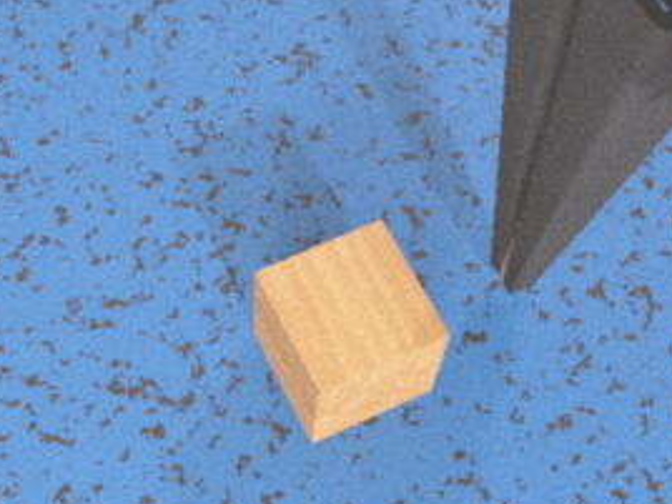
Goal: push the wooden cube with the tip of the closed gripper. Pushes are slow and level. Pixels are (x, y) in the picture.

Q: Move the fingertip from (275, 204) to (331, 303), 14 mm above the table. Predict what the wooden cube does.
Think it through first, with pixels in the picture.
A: In the picture, it goes mostly down.
The center of mass is at (346, 333).
The push's line passes through the center of mass.
Pushing down, through the center of mass, slides it with almost no turn.
Answer: It slides along with almost no turn.
